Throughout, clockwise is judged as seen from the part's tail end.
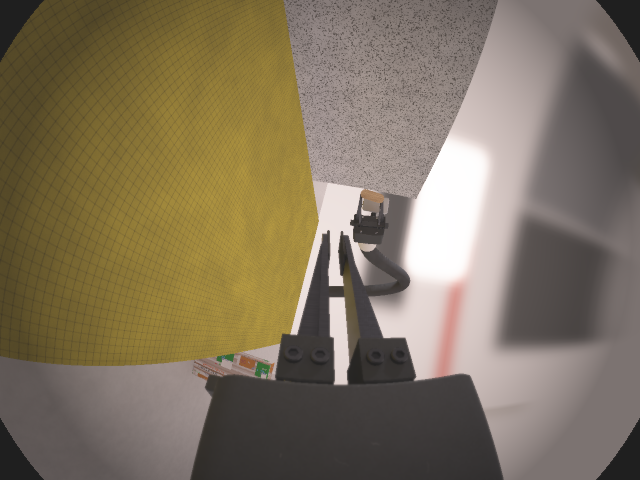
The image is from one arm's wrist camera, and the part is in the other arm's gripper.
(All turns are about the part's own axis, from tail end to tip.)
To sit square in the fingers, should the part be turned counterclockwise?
no
